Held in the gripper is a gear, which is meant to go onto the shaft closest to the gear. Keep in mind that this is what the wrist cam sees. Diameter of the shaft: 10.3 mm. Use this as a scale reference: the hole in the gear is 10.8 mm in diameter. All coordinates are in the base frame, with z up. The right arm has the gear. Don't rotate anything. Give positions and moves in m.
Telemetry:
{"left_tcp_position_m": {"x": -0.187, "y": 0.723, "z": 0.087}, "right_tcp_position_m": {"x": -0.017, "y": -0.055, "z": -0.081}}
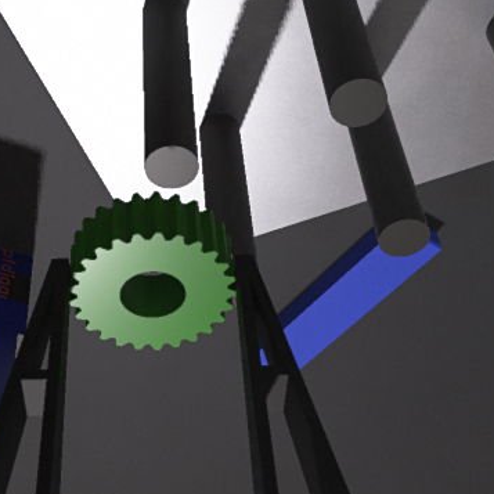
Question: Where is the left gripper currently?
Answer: {"x": -0.187, "y": 0.723, "z": 0.087}
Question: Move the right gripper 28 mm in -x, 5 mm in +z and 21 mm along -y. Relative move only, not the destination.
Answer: {"x": -0.028, "y": -0.021, "z": 0.005}
